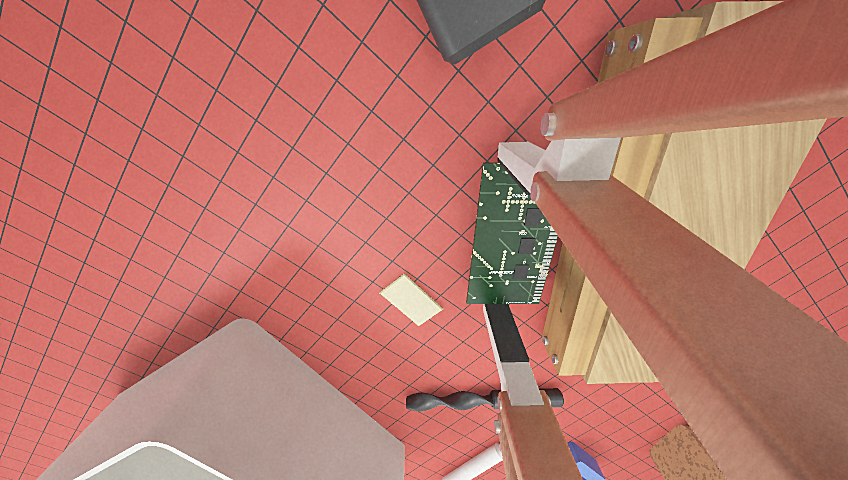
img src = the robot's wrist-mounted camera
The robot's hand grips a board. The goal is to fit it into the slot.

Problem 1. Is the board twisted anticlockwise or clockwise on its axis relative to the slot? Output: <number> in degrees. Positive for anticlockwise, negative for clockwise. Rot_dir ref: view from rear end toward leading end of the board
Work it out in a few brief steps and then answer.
Across its leading end, its midline runs from [539, 300] to [576, 167]
Matched to the slot, that would run from [540, 302] to [574, 166]
So it's rolled about 3° clockwise
So: -3
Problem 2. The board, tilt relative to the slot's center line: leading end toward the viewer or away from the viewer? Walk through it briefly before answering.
If it were straight, the board would be seen about 66° from end-on
It's seen about 64° from end-on
Its rear end leans 66 - 64 = 2° toward the viewer, so its leading end points away from the viewer
So: Away
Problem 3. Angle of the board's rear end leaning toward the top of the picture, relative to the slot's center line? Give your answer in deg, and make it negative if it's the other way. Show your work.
Leading end at [555, 242]
30 mm back along its center line: [488, 242]
If it were straight, that would be at [487, 243]
The difference has a component of 1.8 px toward the top of the picture
At about 2.27 px/mm, that's 1.8 / 2.27 = 0.8 mm
Its rear end leans asin(0.8 / 30) = 2° that way, so its leading end points toward the bottom of the picture
So: 2
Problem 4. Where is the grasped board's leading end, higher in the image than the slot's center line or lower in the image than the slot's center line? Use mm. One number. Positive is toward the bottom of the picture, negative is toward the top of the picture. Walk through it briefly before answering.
Leading end at [555, 242], slot at [575, 248]
Gap along the axis ≈ 8.1 mm
Pushed straight in, it lands at [573, 242]
Its miss has a component of 6.7 px toward the top of the picture
Scale that way ≈ 2.27 px/mm
Offset = 6.7 / 2.27 = 3.0 mm
So: -3.0
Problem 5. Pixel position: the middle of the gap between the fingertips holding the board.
[502, 238]
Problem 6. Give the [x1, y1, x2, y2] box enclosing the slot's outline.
[559, 170, 596, 311]
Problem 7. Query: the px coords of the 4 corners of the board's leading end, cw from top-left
[575, 167], [577, 168], [539, 301], [538, 299]
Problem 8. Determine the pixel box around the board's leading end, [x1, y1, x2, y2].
[538, 167, 577, 301]
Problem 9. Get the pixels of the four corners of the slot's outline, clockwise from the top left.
[593, 170], [596, 171], [561, 311], [559, 308]
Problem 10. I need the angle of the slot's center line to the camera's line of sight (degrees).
63 deg
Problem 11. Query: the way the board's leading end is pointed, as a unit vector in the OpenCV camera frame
[1.00, 0.01, 0.04]
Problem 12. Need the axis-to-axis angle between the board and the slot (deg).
2 deg
